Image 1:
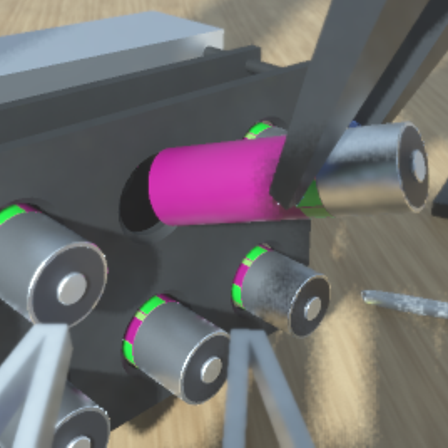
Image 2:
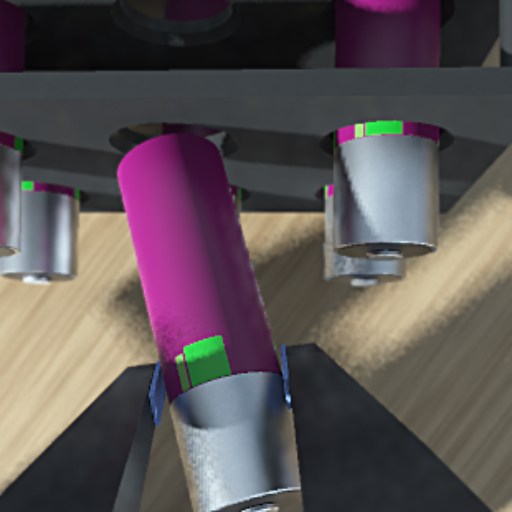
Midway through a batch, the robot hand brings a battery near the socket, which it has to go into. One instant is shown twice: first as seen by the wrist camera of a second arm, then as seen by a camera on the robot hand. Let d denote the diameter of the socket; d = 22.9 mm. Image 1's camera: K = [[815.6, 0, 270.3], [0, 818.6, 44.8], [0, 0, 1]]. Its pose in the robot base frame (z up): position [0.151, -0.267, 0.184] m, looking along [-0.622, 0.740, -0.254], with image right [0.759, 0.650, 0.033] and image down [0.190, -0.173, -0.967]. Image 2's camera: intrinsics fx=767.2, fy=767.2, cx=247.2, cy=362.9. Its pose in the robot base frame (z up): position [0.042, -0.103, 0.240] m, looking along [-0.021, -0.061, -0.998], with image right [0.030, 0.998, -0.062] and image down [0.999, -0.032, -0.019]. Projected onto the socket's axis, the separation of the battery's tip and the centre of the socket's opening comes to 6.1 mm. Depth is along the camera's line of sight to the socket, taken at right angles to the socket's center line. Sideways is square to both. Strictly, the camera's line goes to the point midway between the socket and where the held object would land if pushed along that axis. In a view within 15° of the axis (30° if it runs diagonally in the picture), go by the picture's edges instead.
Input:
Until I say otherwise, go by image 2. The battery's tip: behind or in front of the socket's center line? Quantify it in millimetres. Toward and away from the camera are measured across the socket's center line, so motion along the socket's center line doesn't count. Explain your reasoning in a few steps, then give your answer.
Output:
Image 2: tip at [169, 166], socket at [174, 144]
Image 1: tip at [171, 186], socket at [157, 198]
Let g be the gap along the axis, d the offset away from image 2's camera, and s the offset to the right in image 2
s ≈ -1.0 mm
In image 2 it looks 4.3 mm out along the axis: 0.96 g + 0.29 d = 4.3
In image 1 it looks -4.3 mm across the axis (down is positive): 0.89 d - 0.46 s = -4.3
Solving: g = 6.1 mm, d = -5.3 mm
So: in front, 5.3 mm

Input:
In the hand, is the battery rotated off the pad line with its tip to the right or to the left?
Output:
left

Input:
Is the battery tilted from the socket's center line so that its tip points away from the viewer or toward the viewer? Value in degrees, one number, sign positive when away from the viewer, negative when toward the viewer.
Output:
20

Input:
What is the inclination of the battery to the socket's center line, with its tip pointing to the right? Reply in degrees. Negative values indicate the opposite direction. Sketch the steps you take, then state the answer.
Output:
Tip at [169, 166]
50 mm back along its center line: [228, 398]
If it were straight, that would be at [165, 416]
The difference has a component of 59.5 px to the right
At about 5.32 px/mm, that's 59.5 / 5.32 = 11.2 mm
Its back end leans asin(11.2 / 50) = 13° that way, so its tip points to the left
So: -13

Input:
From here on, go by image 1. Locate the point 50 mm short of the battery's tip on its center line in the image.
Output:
[336, 172]

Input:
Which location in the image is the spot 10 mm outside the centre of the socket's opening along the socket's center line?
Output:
[180, 209]

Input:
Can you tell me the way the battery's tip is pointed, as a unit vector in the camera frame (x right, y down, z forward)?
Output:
[-0.87, 0.15, 0.48]

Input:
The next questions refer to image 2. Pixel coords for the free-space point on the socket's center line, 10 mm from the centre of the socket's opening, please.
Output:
[173, 192]

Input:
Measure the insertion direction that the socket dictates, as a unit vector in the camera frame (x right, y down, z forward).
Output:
[0.01, -1.00, 0.02]

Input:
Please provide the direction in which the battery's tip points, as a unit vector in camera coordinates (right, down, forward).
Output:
[-0.24, -0.91, 0.33]

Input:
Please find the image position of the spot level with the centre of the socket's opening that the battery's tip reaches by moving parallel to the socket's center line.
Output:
[169, 135]

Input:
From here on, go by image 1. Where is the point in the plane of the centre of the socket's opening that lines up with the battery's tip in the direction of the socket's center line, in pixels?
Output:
[157, 179]
